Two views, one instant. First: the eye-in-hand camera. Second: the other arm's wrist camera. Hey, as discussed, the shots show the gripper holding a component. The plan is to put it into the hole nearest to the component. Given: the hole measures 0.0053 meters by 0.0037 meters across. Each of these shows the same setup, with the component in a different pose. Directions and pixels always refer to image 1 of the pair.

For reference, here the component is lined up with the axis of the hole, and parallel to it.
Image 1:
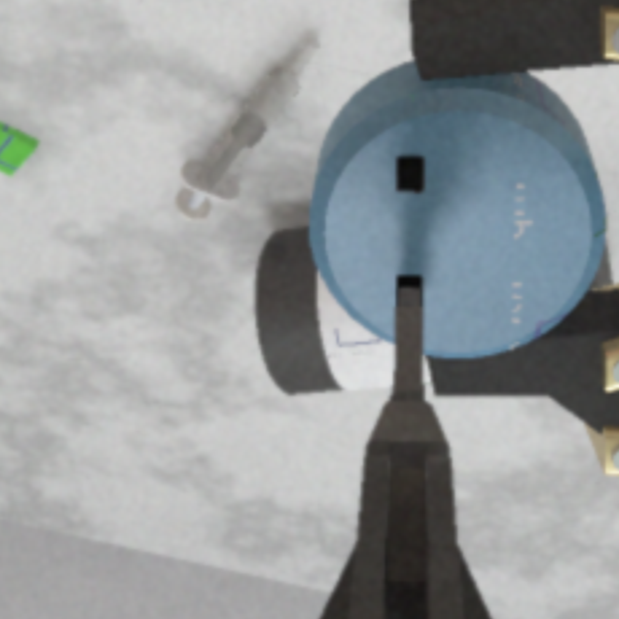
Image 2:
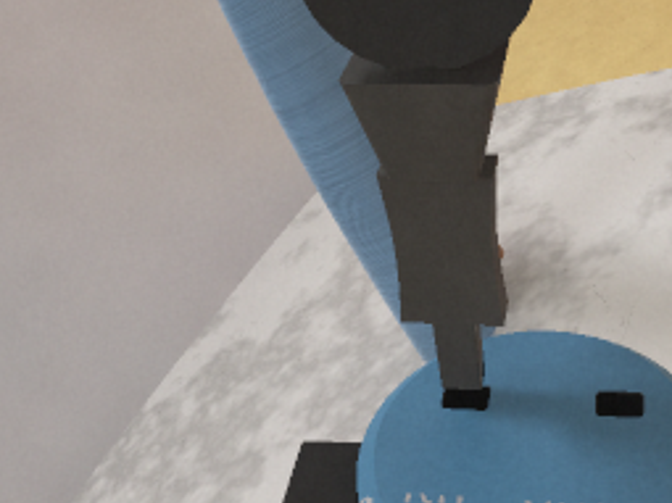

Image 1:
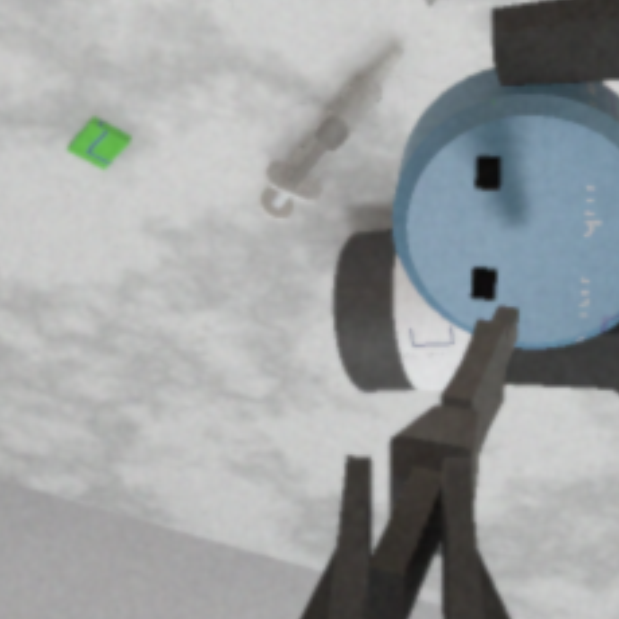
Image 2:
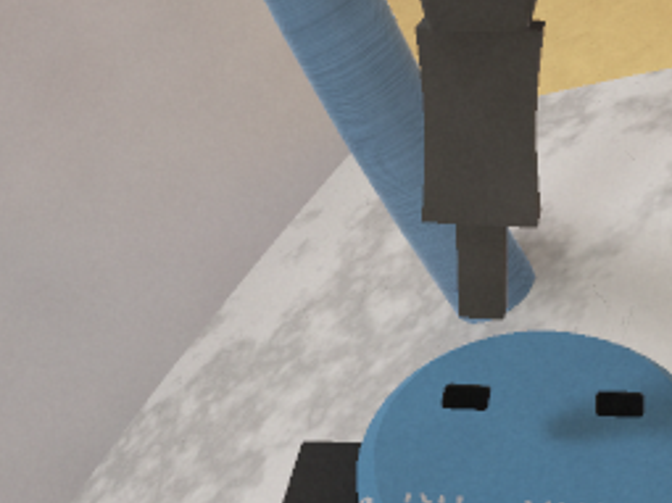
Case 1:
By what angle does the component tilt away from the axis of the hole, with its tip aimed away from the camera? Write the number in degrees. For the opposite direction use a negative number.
2
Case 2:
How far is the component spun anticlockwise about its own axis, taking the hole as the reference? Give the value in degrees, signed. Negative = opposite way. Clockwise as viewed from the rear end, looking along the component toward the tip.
1
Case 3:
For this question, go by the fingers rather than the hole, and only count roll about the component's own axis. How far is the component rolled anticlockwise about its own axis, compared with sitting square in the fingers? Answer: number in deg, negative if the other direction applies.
0
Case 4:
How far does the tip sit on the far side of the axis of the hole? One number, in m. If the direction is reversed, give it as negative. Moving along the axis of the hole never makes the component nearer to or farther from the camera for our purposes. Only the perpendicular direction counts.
-0.0038
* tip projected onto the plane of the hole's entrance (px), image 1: [508, 261]
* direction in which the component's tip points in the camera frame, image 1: [0.29, -0.23, 0.93]

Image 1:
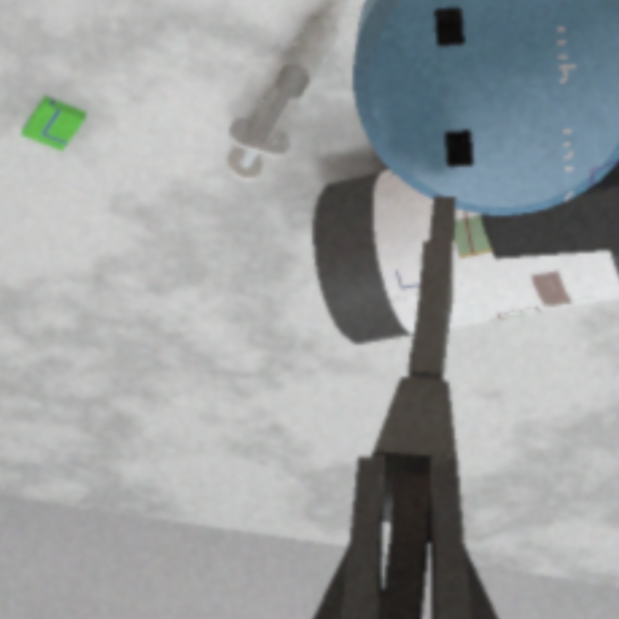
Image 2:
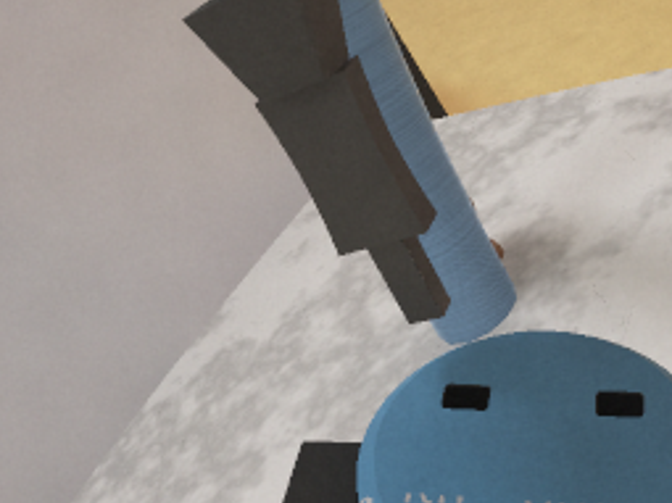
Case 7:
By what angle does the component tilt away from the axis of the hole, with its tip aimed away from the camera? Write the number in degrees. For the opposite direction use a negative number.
-22
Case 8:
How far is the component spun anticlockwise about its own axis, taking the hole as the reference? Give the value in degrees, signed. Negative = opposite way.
-5
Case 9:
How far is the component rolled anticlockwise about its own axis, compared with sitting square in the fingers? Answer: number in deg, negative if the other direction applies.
1
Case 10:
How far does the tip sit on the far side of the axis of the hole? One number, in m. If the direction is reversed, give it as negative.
0.0035
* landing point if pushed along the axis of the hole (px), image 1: [443, 172]
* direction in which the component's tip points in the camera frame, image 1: [0.11, -0.61, 0.78]

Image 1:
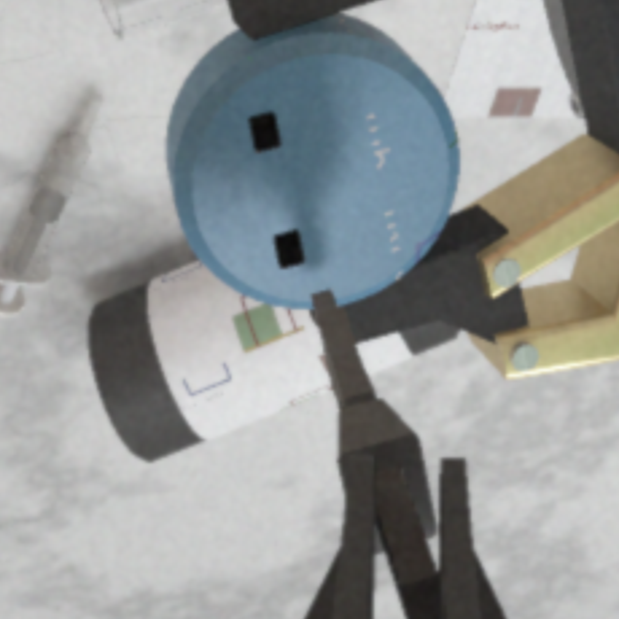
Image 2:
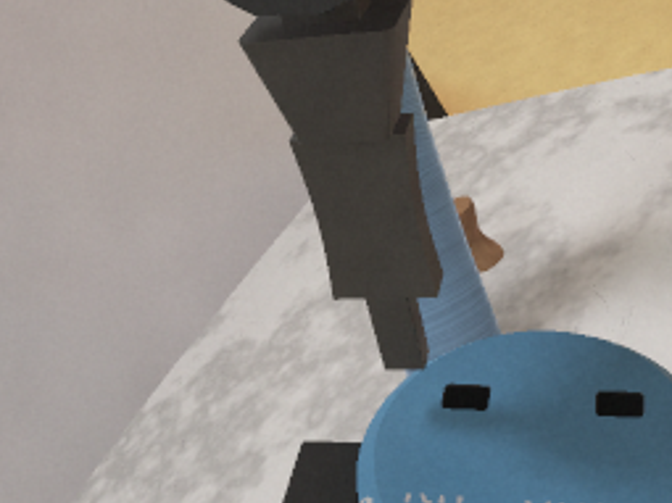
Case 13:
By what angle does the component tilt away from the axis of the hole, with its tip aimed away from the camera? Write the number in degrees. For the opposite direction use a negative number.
-3
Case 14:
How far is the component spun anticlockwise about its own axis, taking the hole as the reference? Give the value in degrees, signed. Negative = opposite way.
1
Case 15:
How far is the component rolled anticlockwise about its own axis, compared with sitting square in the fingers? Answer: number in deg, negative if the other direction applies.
10
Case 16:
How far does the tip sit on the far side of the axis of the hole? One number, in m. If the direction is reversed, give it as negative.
0.0058
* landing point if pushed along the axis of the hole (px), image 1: [313, 279]
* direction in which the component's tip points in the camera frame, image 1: [-0.21, -0.27, 0.94]
